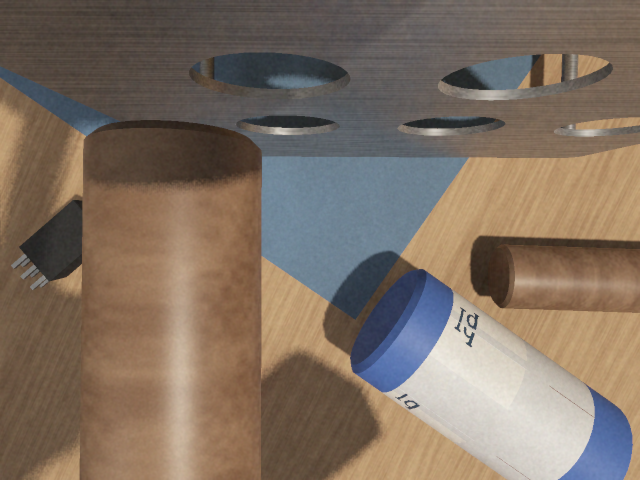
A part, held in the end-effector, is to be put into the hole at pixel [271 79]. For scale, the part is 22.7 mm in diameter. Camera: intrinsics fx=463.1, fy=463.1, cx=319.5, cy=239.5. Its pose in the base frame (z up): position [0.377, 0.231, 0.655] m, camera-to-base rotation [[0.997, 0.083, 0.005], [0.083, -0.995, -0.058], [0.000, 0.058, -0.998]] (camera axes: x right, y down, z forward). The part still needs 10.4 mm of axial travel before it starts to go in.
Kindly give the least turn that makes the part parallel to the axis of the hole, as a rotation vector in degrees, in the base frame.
[5, 0, 0]
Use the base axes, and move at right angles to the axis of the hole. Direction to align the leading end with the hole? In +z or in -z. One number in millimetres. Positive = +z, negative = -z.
-7.7
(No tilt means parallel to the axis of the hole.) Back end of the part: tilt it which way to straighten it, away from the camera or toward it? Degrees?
Away from the camera, 4.6°
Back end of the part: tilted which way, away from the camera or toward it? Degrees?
Toward the camera, 4.6°
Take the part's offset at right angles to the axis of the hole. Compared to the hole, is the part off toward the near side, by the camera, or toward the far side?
Toward the near side, 5.2 mm.
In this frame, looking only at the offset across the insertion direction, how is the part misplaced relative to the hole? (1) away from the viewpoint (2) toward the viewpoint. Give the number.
2
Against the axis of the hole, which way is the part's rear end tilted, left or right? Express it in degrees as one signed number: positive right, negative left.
-0.6
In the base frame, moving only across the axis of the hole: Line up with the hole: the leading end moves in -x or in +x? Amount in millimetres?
11.8 mm +x
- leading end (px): (177, 141)
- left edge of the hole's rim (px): (189, 74)
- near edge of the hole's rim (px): (279, 53)
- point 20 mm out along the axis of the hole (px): (271, 212)
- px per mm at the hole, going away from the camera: 2.0
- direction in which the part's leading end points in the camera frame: [0.00, -1.00, 0.02]
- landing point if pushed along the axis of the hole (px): (176, 62)
